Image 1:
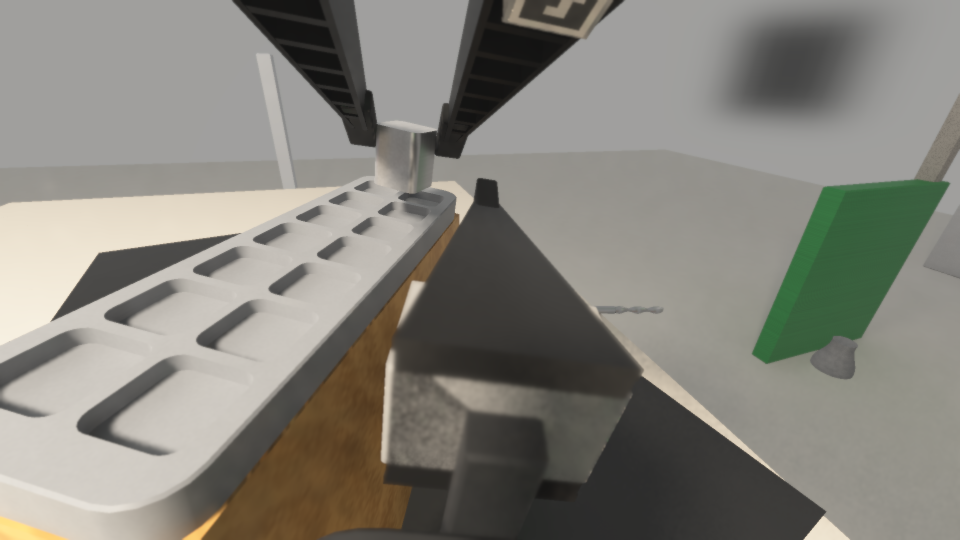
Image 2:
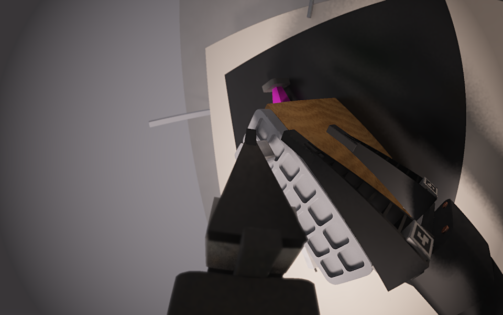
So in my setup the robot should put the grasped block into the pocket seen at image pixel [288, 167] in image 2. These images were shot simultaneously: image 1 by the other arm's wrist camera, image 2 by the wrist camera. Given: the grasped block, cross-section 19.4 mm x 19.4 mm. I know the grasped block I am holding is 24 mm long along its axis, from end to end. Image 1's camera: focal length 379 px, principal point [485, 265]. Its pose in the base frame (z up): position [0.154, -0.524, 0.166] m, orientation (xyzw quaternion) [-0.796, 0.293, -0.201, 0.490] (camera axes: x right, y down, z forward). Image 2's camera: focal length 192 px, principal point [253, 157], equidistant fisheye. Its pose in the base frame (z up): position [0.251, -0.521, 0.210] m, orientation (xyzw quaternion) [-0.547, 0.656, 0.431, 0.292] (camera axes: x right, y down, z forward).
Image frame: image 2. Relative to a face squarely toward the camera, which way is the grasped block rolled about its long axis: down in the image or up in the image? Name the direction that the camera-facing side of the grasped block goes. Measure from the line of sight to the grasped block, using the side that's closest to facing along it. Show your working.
Across its leading end, its midline runs from [260, 144] to [270, 163]
Square to the camera, that would run from [263, 143] to [267, 165]
So it's rolled about 26° up in the image
=> Up

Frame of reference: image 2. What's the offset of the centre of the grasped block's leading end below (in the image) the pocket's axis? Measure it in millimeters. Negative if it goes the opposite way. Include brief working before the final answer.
Leading end at [265, 154], pocket at [288, 167]
Gap along the axis ≈ 14.3 mm
Pushed straight in, it lands at [278, 151]
Its miss has a component of 17.8 px up in the image
Scale that way ≈ 1.13 px/mm
Offset = 17.8 / 1.13 = 15.8 mm
=> -15.8

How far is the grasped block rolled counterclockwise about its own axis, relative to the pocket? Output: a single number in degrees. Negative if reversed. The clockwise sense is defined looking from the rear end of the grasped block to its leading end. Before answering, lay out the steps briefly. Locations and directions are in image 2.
Across its leading end, its midline runs from [260, 144] to [270, 163]
Matched to the pocket, that would run from [260, 146] to [271, 162]
So it's rolled about 8° clockwise
=> -8

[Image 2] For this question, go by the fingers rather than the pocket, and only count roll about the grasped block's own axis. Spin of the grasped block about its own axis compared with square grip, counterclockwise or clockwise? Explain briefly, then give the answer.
Across its leading end, its midline runs from [260, 144] to [270, 163]
Square in the fingers, that would run from [259, 148] to [272, 159]
So it's rolled about 27° clockwise
=> Clockwise

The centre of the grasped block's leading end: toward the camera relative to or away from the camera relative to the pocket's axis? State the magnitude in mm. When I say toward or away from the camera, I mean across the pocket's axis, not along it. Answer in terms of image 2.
Away, 9.1 mm

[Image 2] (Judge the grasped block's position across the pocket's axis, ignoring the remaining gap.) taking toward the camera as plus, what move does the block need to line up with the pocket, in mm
+9.1 mm
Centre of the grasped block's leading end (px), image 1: [403, 183]
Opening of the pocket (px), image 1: [383, 228]
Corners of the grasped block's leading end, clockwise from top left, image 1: [371, 183], [396, 174], [434, 184], [412, 194]
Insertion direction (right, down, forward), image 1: [-0.16, 0.87, 0.46]
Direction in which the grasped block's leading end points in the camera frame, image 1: [-0.16, 0.87, 0.46]
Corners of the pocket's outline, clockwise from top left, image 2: [287, 150], [301, 169], [289, 183], [277, 165]
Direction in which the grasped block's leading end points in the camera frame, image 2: [0.82, -0.16, 0.55]
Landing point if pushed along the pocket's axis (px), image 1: [401, 215]

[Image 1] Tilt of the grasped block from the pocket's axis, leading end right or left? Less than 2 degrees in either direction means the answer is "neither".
neither
